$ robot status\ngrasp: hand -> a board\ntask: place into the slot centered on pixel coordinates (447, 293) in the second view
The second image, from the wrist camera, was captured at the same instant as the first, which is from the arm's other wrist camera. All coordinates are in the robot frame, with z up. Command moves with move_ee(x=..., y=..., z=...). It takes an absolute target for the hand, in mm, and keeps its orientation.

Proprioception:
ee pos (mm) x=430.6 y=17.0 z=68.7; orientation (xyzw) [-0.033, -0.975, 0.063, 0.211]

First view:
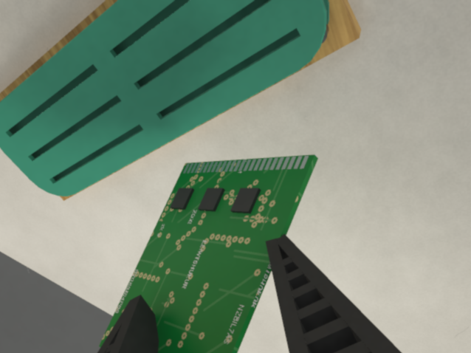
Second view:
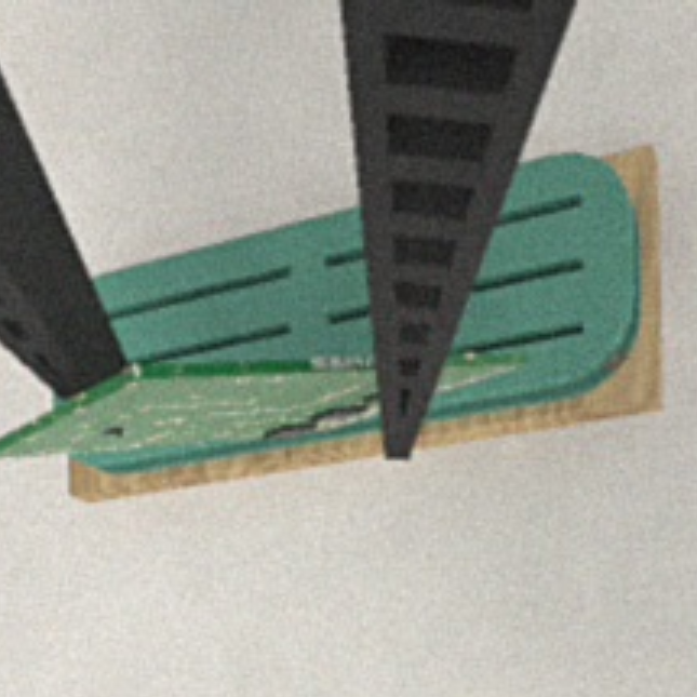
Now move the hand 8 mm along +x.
move_ee(x=438.6, y=17.0, z=68.7)
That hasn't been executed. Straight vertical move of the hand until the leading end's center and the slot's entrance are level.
move_ee(x=430.6, y=17.0, z=46.3)
